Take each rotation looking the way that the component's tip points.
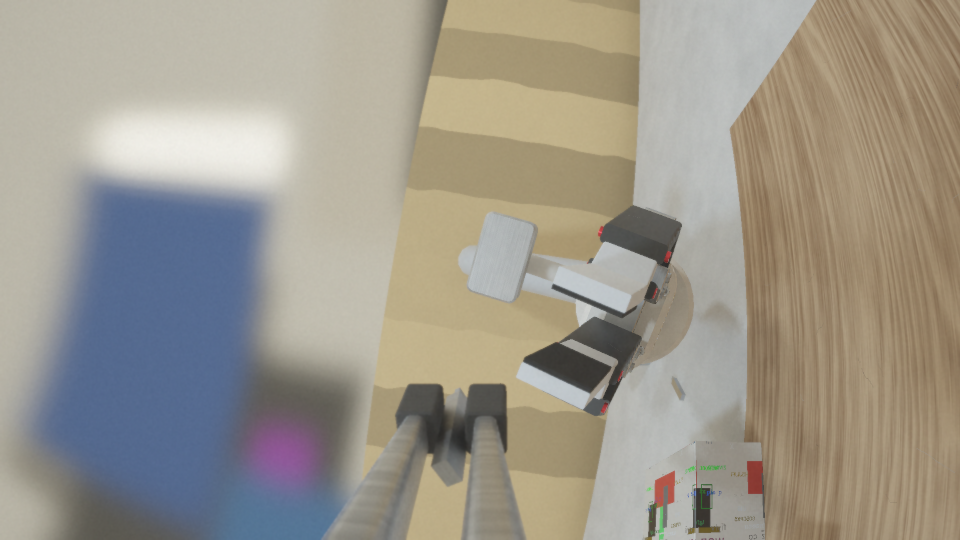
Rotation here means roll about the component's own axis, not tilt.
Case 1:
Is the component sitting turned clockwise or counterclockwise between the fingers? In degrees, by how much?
28° counterclockwise
